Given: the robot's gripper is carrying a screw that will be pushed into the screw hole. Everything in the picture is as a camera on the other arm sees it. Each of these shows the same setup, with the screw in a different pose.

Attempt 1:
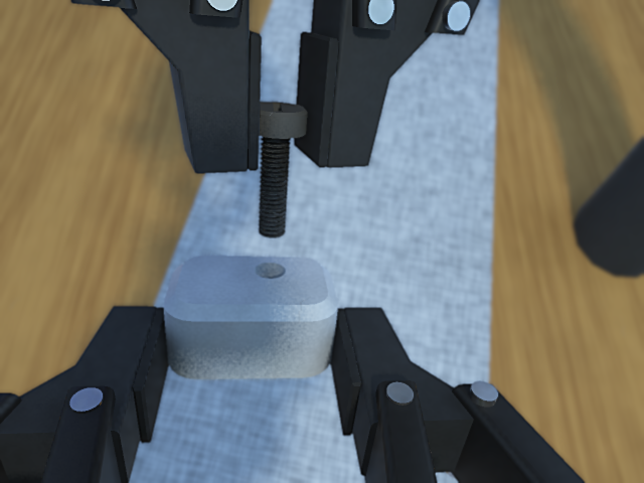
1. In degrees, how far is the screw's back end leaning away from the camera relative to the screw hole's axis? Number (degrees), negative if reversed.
0.0
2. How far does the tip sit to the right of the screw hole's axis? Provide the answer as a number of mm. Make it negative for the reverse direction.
0
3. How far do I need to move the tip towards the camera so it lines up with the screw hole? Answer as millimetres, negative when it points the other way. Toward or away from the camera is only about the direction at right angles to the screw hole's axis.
0
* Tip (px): (271, 232)
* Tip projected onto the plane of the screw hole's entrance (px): (270, 270)

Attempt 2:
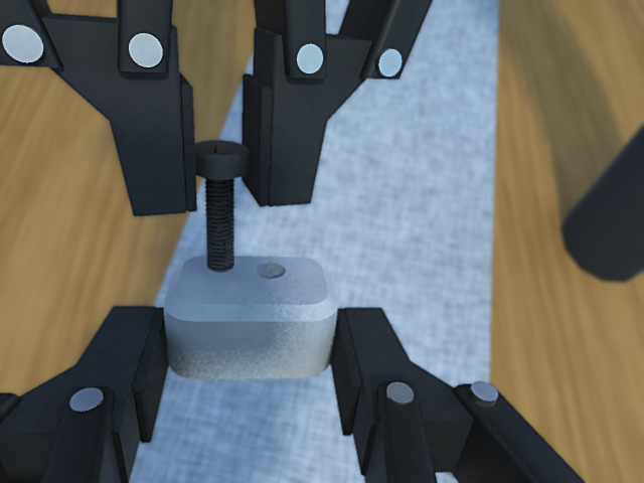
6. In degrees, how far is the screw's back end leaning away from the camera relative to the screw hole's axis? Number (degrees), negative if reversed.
0.0
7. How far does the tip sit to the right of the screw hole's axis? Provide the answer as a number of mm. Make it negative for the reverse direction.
-11
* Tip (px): (220, 265)
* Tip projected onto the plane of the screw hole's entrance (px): (220, 269)

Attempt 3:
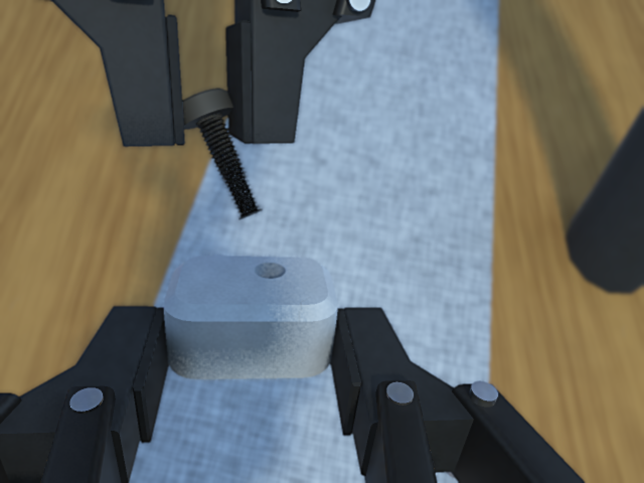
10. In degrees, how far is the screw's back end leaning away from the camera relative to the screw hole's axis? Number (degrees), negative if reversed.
+21.9
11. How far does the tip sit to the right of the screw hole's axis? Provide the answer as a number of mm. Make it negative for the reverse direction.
-4
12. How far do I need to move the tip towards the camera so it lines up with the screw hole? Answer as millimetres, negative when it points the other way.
+3
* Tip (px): (251, 215)
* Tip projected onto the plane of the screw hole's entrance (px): (250, 262)

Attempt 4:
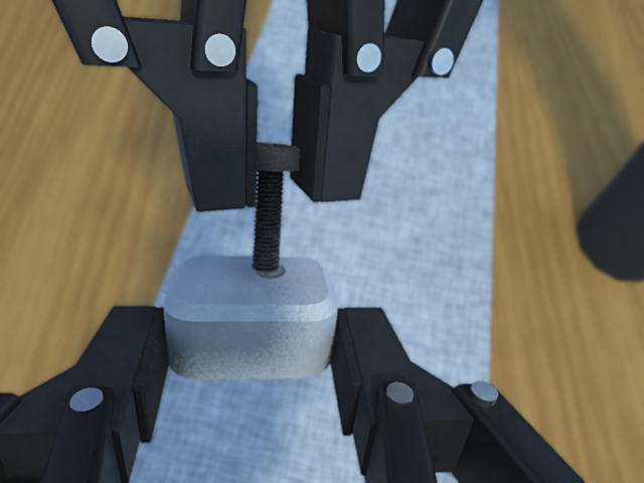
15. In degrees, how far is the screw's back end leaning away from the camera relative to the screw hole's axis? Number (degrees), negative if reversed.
+10.9
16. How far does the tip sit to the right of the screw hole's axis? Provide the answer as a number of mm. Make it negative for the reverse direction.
-1
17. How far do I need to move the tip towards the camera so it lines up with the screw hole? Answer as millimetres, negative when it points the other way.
-2
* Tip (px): (265, 268)
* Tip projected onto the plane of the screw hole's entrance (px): (265, 274)

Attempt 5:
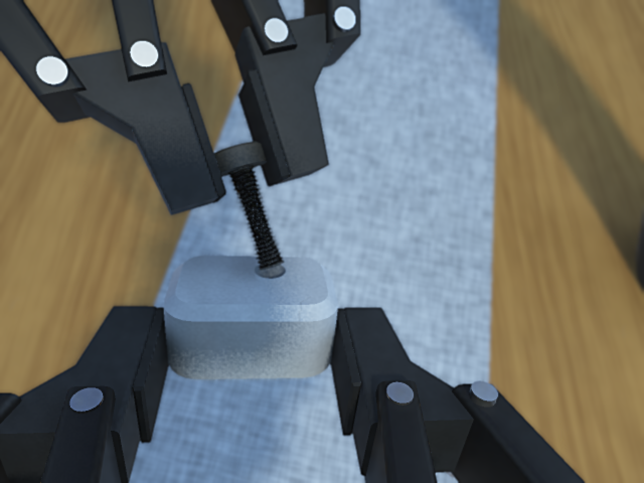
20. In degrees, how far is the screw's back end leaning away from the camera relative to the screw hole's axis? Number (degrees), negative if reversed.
+24.5
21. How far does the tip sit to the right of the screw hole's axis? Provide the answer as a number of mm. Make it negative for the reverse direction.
0
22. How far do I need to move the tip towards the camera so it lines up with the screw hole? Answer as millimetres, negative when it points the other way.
-1
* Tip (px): (272, 266)
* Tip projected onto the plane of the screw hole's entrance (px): (271, 273)
